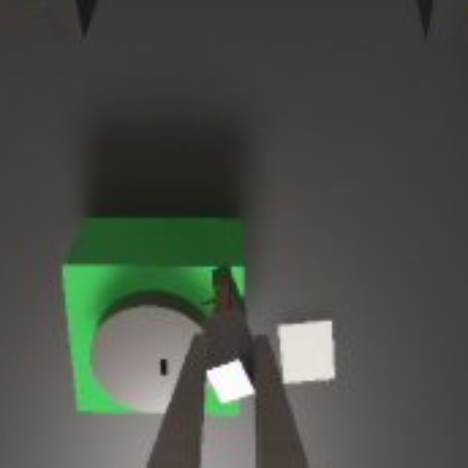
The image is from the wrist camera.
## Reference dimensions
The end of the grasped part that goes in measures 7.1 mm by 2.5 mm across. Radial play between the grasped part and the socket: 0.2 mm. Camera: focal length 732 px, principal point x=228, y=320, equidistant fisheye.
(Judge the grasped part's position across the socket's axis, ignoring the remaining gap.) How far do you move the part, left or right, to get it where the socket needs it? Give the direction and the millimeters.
19 mm left

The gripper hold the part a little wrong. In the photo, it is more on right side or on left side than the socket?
Right side

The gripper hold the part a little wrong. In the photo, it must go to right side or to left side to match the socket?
Left side

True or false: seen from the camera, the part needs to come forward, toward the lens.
False
